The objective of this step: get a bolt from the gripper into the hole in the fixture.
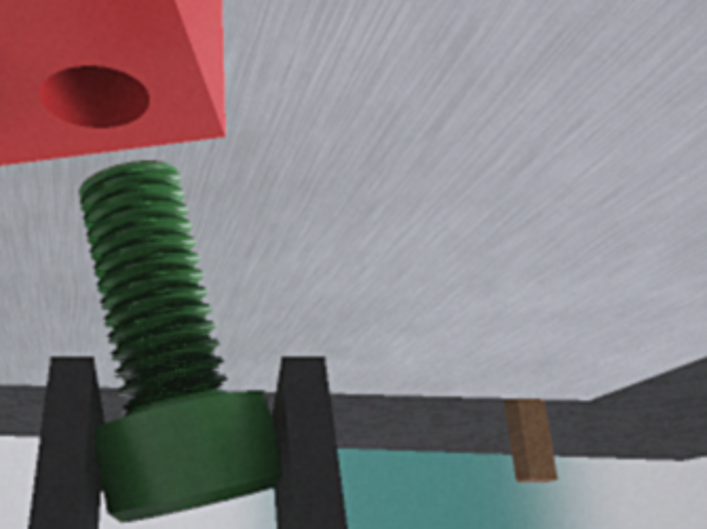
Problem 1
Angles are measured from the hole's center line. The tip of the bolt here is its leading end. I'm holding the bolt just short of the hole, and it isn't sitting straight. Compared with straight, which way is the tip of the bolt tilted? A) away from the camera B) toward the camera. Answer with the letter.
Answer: B
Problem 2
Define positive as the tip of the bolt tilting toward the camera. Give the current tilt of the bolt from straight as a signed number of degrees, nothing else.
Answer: 6
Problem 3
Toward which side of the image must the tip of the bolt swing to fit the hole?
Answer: Right
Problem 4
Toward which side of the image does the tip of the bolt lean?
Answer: Left
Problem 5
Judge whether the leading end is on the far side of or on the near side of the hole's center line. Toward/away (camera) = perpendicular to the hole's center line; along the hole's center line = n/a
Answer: near side
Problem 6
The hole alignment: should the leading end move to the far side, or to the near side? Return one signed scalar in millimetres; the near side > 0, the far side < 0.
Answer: -3.1
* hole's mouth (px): (95, 98)
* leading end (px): (128, 181)
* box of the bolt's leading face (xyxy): [77, 159, 177, 201]
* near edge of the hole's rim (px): (95, 65)
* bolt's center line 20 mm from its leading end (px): (166, 353)
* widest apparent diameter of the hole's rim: 110 px
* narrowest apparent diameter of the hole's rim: 62 px
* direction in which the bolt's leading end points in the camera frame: [-0.22, -0.94, 0.24]
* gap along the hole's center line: 12.7 mm
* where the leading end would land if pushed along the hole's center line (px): (130, 86)
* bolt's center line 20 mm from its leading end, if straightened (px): (123, 352)
